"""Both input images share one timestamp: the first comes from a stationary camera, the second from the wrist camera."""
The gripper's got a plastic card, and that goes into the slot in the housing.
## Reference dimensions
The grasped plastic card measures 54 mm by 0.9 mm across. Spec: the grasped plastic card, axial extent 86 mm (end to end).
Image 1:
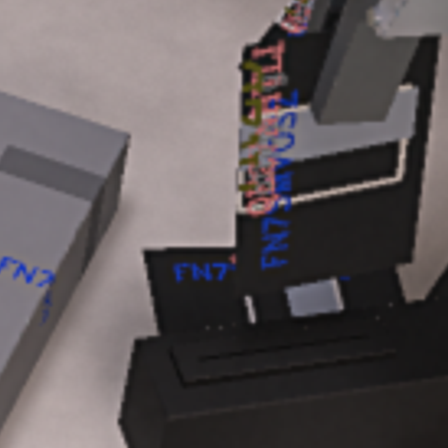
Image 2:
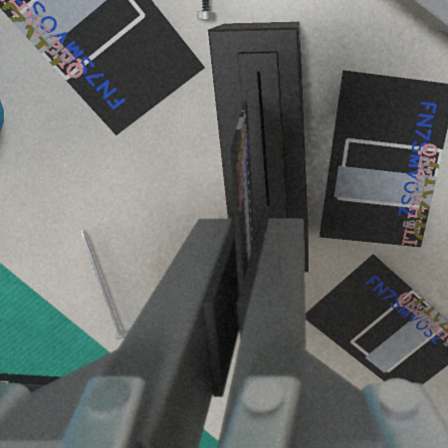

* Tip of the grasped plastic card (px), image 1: (322, 280)
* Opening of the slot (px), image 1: (284, 347)
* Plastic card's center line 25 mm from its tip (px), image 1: (328, 212)
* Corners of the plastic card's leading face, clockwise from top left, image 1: (237, 297), (406, 262), (408, 264), (237, 299)
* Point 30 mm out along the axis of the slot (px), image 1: (304, 275)
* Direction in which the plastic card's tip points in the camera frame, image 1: [0.07, 0.64, 0.76]
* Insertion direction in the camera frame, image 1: [-0.06, 0.59, 0.81]
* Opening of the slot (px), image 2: (263, 142)
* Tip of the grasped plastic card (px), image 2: (250, 181)
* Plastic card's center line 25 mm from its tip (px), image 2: (248, 203)
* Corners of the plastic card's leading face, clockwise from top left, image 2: (244, 104), (247, 104), (255, 253), (252, 253)
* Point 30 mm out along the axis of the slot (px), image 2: (256, 168)
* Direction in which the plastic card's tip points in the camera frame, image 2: [-0.14, -0.24, 0.96]
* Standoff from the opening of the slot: 30 mm
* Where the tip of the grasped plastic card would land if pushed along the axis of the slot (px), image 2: (258, 154)
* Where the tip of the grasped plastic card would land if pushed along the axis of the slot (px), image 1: (302, 351)

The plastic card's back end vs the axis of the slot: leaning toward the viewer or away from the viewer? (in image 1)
Away

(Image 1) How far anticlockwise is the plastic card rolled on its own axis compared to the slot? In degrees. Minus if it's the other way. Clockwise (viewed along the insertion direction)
-1.2

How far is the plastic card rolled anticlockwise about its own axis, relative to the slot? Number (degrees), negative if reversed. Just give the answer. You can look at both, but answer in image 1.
-1.2

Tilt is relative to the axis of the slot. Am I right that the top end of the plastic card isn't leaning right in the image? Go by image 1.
Yes

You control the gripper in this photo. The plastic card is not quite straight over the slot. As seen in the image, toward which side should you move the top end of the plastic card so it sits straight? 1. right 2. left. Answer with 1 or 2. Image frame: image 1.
1
